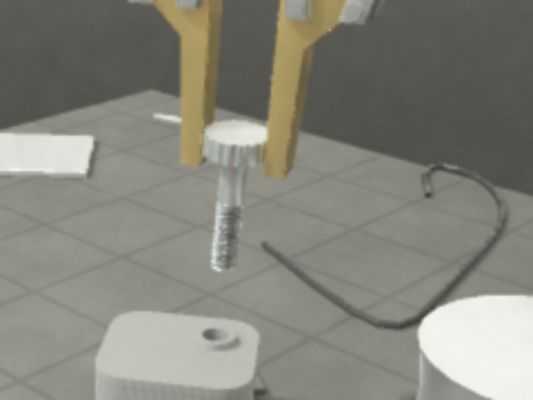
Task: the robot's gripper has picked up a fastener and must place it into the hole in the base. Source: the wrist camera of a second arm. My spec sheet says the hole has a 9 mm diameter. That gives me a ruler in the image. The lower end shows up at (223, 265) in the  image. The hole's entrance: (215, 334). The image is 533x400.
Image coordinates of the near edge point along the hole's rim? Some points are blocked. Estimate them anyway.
(215, 341)
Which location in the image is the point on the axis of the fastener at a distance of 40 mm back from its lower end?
(236, 142)
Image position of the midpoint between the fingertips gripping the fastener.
(236, 165)
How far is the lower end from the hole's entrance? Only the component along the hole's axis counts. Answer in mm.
23.9 mm
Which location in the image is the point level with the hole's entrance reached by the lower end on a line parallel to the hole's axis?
(217, 334)
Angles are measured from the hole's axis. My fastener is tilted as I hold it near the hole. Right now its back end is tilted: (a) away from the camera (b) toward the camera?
b
